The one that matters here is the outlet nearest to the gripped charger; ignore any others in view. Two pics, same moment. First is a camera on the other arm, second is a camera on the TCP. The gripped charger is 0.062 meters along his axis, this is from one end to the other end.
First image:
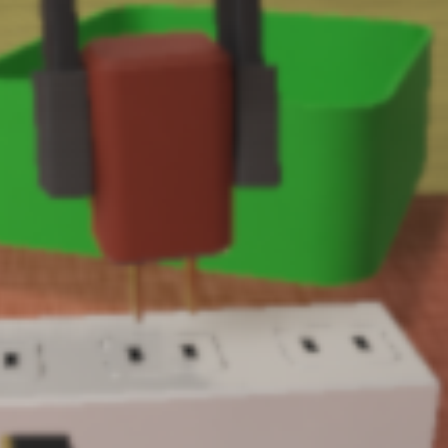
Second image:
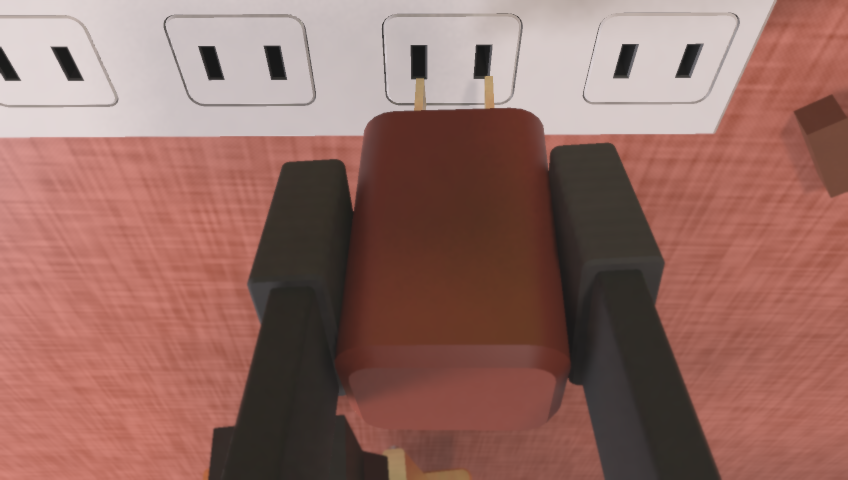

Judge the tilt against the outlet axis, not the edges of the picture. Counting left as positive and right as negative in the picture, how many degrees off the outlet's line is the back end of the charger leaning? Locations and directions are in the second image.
3°

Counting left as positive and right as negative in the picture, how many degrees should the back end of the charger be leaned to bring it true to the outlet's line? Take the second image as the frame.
-3°

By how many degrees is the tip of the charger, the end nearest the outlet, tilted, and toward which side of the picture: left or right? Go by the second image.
3° to the right

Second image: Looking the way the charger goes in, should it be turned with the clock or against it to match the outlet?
With it

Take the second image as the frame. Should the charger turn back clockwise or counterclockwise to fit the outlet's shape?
clockwise

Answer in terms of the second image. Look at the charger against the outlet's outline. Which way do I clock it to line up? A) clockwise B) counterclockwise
A

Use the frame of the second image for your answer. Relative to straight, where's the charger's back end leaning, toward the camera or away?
It's leaning away from the camera.

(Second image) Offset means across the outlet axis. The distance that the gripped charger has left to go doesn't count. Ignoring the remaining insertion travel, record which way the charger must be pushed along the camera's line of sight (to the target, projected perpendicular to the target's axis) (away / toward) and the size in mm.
Away, 1 mm

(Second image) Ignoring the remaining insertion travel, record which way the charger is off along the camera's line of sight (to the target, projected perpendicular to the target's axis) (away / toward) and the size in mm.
Toward, 1 mm

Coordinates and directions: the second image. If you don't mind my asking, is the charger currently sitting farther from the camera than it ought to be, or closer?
closer
